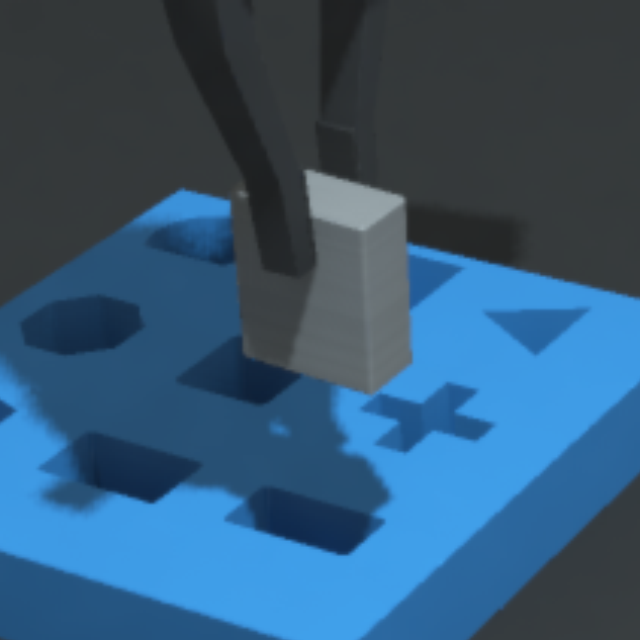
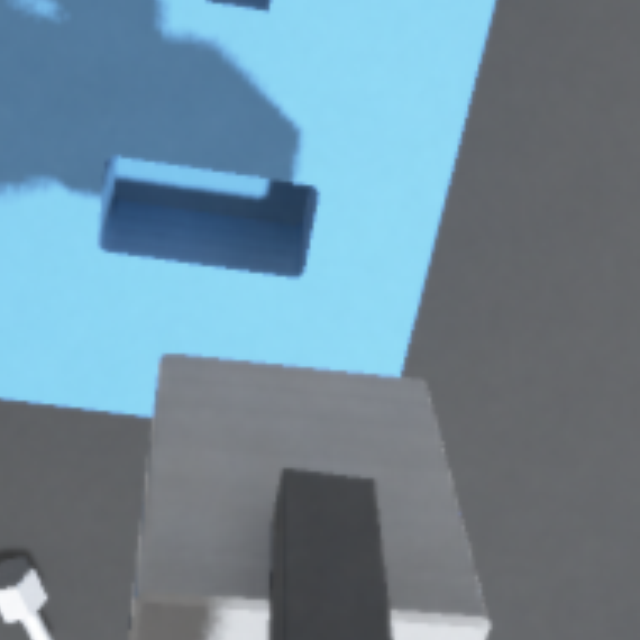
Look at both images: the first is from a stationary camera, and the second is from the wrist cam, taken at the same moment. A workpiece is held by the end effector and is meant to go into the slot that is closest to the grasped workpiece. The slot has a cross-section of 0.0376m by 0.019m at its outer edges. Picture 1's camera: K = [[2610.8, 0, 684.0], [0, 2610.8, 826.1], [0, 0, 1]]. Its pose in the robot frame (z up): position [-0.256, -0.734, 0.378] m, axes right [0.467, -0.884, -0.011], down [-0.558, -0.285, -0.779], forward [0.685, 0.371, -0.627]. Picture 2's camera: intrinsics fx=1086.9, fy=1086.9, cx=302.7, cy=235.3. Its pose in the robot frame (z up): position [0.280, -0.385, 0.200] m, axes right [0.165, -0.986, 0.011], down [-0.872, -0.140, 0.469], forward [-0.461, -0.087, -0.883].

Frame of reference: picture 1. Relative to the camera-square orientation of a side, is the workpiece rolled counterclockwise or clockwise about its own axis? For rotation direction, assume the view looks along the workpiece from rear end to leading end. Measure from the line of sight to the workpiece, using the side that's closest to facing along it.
clockwise

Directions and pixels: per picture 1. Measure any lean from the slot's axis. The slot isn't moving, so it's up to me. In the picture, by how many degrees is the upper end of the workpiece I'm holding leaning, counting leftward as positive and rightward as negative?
-2°

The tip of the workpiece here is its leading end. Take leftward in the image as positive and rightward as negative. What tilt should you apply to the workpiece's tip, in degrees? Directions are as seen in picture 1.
-2°

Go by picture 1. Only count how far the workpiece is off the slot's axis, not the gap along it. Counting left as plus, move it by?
10.0 mm

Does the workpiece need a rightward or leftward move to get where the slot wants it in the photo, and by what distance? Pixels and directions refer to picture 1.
Leftward, 10.0 mm

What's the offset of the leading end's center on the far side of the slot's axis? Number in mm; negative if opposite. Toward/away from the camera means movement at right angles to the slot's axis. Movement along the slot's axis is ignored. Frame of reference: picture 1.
-11.3

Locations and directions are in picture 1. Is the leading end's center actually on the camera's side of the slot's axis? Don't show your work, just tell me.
yes
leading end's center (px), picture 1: [328, 360]
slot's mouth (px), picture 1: [304, 520]
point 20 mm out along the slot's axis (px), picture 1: [296, 450]
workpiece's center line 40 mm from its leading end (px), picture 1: [317, 204]
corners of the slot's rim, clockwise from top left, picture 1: [221, 520], [264, 484], [388, 520], [346, 557]
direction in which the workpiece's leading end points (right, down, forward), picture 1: [-0.03, 0.77, 0.64]
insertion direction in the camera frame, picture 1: [0.01, 0.78, 0.63]
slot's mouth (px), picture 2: [207, 219]
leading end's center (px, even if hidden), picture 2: [286, 416]
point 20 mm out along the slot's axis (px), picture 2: [198, 275]
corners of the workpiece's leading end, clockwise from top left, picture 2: [165, 353], [422, 380], [397, 473], [153, 450]
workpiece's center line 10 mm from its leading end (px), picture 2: [289, 463]
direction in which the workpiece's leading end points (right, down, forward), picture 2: [-0.06, -0.47, 0.88]
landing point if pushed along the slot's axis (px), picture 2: [287, 244]
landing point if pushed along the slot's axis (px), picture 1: [347, 540]

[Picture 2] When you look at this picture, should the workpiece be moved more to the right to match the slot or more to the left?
left

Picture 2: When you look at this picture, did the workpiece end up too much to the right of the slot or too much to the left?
right
